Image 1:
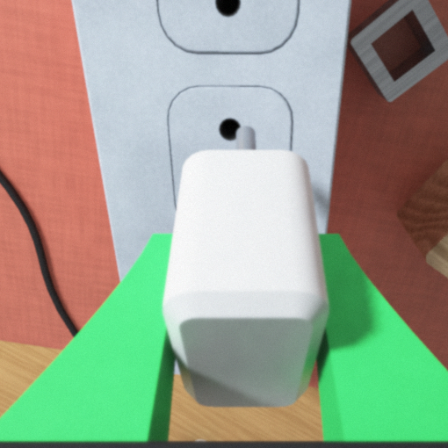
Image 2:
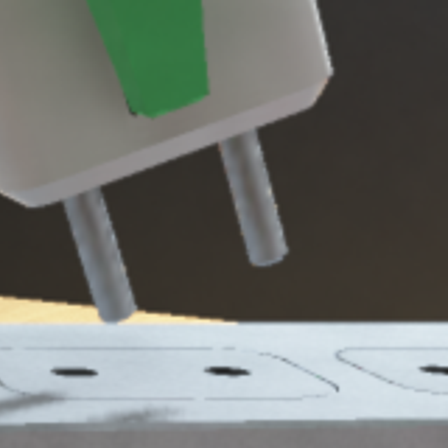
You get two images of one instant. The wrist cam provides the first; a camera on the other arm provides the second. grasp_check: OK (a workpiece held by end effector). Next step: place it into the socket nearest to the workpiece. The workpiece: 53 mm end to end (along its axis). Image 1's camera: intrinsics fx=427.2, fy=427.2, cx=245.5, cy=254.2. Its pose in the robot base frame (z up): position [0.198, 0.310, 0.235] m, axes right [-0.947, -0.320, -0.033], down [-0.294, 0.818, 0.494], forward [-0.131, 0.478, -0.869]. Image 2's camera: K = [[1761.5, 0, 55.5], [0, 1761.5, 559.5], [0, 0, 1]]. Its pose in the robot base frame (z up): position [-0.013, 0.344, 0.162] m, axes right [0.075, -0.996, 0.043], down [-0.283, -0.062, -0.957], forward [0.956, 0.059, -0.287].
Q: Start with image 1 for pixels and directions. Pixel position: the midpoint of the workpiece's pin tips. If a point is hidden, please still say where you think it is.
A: x=245, y=166
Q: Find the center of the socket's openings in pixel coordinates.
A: x=230, y=165
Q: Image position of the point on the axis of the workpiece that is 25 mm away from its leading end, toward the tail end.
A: x=245, y=243
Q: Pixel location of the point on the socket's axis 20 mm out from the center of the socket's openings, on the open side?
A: x=225, y=192
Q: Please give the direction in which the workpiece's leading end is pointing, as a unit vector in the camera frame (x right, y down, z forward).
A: [0.00, -0.77, 0.64]
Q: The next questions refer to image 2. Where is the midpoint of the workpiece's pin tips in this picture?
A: x=194, y=289
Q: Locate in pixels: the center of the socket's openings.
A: x=151, y=371
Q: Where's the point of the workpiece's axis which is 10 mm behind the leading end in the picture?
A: x=171, y=206
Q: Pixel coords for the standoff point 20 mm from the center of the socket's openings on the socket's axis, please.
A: x=161, y=200
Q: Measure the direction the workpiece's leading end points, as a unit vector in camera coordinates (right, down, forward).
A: [0.30, 0.87, 0.39]
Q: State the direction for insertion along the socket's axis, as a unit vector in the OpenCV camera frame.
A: [-0.04, 0.96, 0.29]
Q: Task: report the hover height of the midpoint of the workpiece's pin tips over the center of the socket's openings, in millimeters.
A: 10
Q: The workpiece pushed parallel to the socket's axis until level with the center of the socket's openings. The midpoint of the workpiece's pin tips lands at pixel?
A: x=189, y=378
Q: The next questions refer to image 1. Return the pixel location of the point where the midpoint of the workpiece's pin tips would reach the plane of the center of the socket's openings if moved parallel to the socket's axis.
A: x=247, y=153
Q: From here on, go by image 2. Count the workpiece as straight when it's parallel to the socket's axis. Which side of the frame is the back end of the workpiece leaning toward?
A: Left
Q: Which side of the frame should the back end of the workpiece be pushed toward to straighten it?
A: Right
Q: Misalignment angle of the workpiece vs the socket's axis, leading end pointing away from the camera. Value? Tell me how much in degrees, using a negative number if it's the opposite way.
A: +9
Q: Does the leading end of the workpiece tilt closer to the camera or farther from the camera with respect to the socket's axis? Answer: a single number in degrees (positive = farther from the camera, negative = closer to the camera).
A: +9
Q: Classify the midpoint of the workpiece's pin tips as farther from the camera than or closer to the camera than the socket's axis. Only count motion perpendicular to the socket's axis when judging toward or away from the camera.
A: closer
